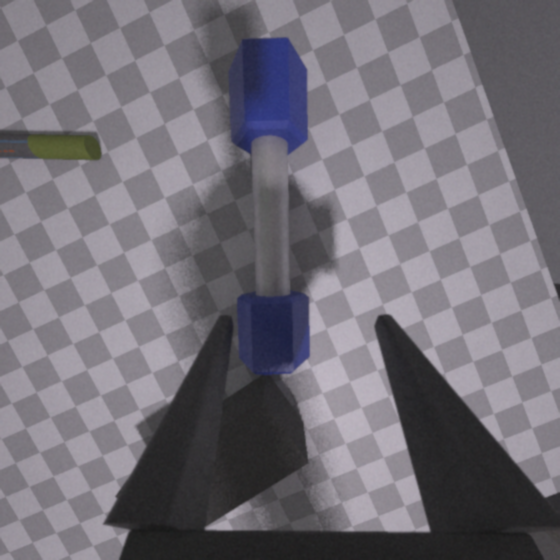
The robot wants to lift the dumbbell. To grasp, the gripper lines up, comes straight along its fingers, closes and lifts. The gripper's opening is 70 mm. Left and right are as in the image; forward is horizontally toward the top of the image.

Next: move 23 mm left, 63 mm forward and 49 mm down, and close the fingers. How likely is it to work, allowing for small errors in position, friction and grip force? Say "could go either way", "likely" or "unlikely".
could go either way

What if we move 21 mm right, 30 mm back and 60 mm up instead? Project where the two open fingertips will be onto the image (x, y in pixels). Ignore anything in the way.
(268, 506) and (557, 508)

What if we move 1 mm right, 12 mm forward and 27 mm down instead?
(243, 290) and (359, 289)

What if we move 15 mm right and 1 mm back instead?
(263, 323) and (406, 322)

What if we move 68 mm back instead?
(235, 450) and (371, 450)

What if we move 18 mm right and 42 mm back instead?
(270, 402) and (409, 402)

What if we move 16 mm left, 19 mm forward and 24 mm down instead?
(213, 278) and (333, 278)
